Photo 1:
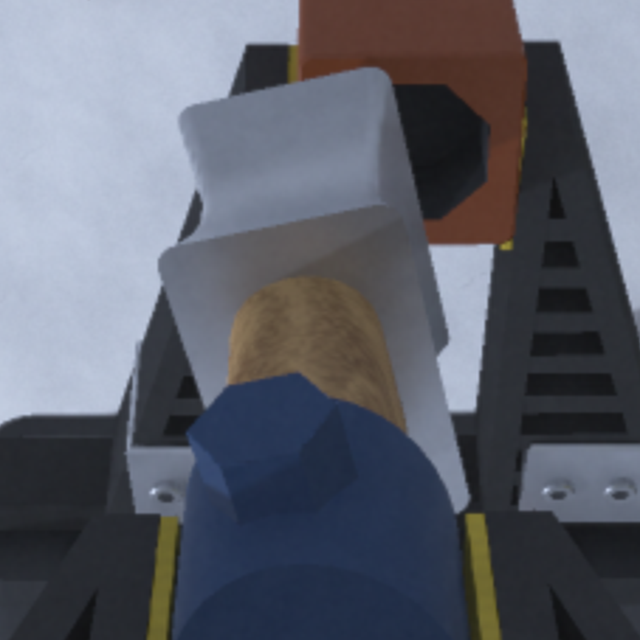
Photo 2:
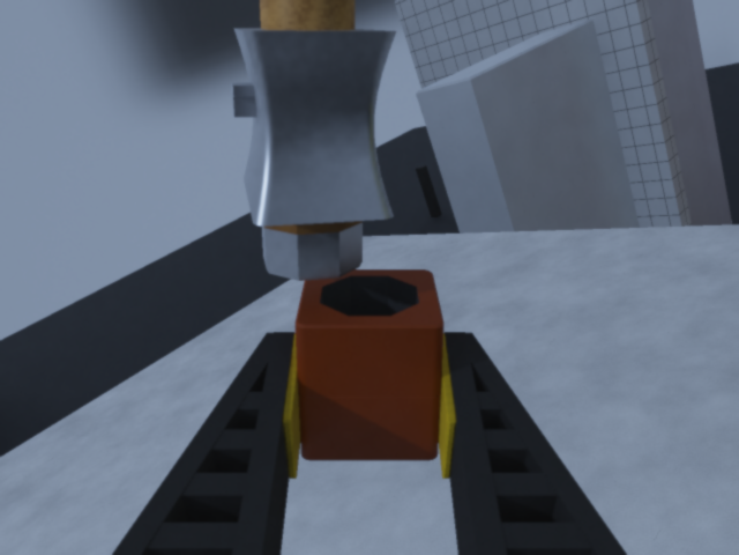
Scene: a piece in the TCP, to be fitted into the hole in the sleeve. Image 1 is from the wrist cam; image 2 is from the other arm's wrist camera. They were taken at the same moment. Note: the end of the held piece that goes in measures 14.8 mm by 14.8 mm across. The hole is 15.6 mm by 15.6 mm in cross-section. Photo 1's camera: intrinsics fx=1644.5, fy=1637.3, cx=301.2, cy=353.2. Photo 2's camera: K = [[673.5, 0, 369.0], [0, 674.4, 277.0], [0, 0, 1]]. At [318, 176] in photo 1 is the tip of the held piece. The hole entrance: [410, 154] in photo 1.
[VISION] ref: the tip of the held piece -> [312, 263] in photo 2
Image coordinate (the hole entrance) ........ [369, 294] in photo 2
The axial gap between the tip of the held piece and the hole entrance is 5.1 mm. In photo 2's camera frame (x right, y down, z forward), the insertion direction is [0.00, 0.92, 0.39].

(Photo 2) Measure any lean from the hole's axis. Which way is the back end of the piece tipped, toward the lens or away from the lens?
Away from the lens
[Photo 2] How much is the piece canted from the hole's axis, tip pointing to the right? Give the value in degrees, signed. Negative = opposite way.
0
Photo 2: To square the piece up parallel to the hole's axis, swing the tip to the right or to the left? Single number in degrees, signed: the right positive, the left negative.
0
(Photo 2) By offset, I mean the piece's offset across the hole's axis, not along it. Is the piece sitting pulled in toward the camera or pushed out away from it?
Pushed out away from the camera, 1.0 mm.
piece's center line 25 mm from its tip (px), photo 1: [320, 320]
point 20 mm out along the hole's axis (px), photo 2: [369, 171]
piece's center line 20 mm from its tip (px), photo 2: [308, 136]
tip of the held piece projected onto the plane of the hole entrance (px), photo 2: [313, 293]
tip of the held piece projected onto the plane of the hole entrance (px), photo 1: [318, 150]
